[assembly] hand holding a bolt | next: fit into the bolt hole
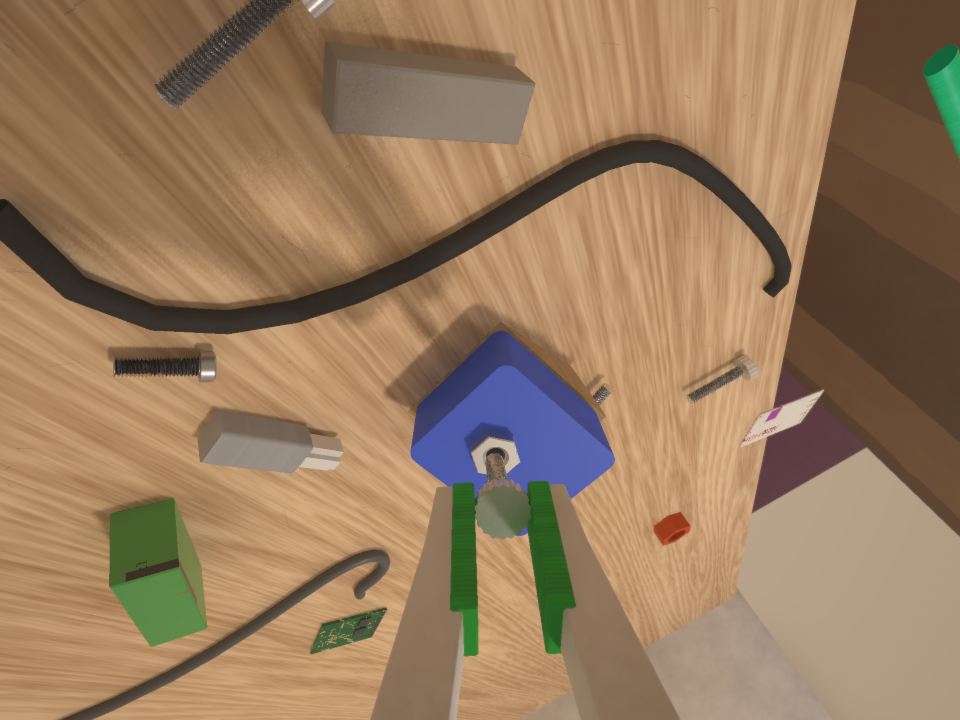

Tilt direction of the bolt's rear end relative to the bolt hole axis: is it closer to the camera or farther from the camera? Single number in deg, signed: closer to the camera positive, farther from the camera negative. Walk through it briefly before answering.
Tip at (494, 461)
30 mm back along its center line: (500, 499)
If it were straight, that would be at (500, 527)
The difference has a component of 25.1 px closer to the camera
At about 2.96 px/mm, that's 25.1 / 2.96 = 8.5 mm
Its rear end leans asin(8.5 / 30) = 16° that way, so its tip points farther from the camera
Final answer: 16
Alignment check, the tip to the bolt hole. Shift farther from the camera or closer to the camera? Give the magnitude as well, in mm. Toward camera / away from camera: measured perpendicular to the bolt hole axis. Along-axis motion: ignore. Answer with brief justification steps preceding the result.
Tip at (494, 461), bolt hole at (495, 458)
Gap along the axis ≈ 16.3 mm
Pushed straight in, it lands at (492, 433)
Its miss has a component of 24.9 px closer to the camera
Scale that way ≈ 2.42 px/mm
Offset = 24.9 / 2.42 = 10.3 mm
Final answer: 10.3 mm farther
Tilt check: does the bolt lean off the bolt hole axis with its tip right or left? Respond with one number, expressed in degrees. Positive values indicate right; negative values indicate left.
-2
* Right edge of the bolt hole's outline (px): (505, 457)
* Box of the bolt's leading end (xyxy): [485, 452, 503, 470]
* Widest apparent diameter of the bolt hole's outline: 19 px
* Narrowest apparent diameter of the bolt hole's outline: 16 px
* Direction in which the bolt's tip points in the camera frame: [-0.03, -0.15, 0.99]
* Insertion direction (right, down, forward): [-0.02, -0.42, 0.91]
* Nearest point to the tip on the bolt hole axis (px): (498, 487)
